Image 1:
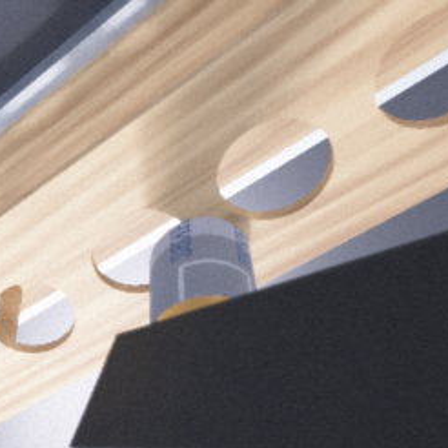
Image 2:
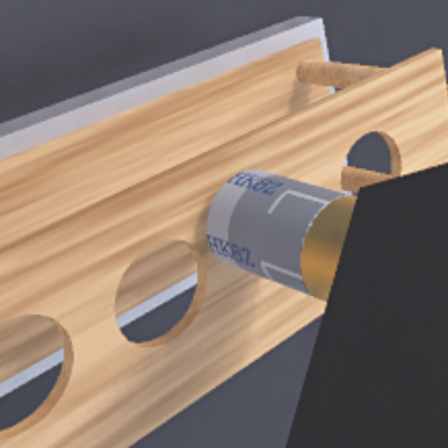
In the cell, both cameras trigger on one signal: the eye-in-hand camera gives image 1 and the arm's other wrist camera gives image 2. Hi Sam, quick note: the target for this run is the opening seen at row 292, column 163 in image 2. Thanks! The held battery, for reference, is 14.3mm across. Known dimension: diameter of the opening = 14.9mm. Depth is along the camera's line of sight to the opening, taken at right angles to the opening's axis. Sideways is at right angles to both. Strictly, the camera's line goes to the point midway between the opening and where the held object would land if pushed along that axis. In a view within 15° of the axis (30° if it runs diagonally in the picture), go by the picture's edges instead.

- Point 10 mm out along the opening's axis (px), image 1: (284, 208)
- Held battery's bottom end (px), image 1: (199, 259)
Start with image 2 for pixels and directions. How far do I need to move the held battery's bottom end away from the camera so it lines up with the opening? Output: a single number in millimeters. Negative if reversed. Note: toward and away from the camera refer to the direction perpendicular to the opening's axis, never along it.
-7
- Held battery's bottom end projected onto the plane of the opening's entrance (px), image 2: (238, 214)
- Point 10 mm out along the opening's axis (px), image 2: (204, 309)
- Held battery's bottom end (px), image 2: (244, 216)
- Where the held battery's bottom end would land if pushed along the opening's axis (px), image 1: (198, 253)
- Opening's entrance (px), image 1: (274, 172)
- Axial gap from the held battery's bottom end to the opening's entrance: 1 mm
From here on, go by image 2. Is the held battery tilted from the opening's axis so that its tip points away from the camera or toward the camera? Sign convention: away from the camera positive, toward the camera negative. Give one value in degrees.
-2.0
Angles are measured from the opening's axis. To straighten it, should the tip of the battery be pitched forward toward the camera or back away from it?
The tip should be pitched back away from the camera.
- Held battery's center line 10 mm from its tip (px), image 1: (201, 295)
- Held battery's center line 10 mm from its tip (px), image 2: (288, 230)
